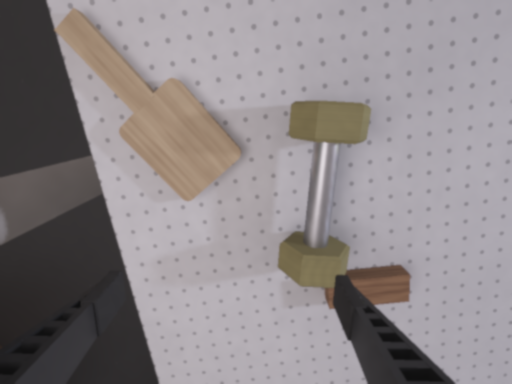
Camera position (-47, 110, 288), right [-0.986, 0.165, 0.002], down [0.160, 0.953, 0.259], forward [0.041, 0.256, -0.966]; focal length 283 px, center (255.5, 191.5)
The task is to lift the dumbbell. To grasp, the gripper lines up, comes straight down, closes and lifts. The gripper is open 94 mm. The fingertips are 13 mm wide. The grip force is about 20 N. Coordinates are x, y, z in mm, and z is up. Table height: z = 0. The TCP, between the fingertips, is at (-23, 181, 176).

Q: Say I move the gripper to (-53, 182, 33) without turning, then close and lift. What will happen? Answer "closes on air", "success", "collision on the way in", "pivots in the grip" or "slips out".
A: collision on the way in

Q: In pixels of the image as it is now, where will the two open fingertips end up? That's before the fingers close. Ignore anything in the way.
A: (224, 192) and (325, 194)

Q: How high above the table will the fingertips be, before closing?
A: 33 mm

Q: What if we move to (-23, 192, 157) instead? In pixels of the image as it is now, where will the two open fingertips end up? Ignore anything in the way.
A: (146, 281) and (325, 285)

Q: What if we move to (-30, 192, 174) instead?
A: (147, 301) and (349, 305)
